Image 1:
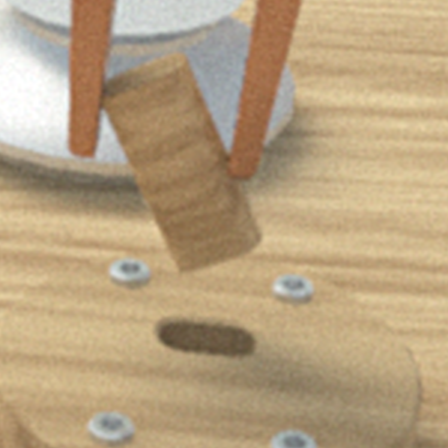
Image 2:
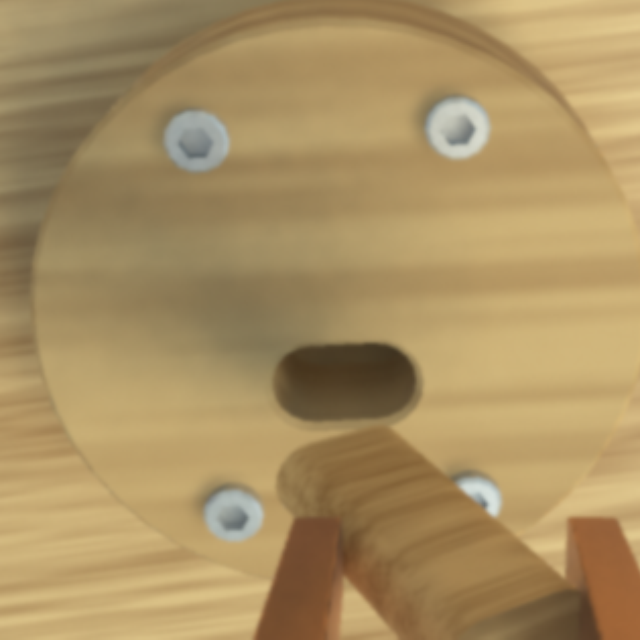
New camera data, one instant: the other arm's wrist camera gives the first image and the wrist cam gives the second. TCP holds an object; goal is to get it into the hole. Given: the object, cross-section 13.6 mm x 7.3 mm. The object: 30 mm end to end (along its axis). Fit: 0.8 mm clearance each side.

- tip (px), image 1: [219, 251]
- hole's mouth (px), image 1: [208, 335]
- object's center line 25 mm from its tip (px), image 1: [154, 105]
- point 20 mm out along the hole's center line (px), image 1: [225, 219]
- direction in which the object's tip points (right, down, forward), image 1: [0.44, 0.72, 0.54]
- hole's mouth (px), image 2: [344, 385]
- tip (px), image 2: [341, 468]
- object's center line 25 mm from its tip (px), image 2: [483, 610]
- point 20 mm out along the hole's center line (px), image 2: [337, 487]
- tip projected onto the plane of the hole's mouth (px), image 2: [345, 402]
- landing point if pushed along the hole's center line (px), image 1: [208, 328]
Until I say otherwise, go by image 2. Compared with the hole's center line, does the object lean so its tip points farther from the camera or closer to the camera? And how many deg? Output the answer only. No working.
farther, 2.5 degrees
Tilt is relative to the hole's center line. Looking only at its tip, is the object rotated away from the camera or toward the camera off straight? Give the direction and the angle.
Away from the camera, 2.5°
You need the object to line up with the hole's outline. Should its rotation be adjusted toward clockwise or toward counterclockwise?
It should be adjusted toward counterclockwise.
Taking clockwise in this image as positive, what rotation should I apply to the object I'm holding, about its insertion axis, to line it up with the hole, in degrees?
-2.6°
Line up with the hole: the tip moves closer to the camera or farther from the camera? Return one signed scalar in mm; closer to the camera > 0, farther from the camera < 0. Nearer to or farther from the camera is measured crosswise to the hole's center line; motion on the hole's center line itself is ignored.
2.0
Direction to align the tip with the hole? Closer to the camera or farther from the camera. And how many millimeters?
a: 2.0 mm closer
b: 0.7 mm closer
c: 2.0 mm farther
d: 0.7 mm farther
a
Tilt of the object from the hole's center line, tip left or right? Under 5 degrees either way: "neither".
left
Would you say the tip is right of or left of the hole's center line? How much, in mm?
right, 0.3 mm
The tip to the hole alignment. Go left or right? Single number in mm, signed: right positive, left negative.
-0.3
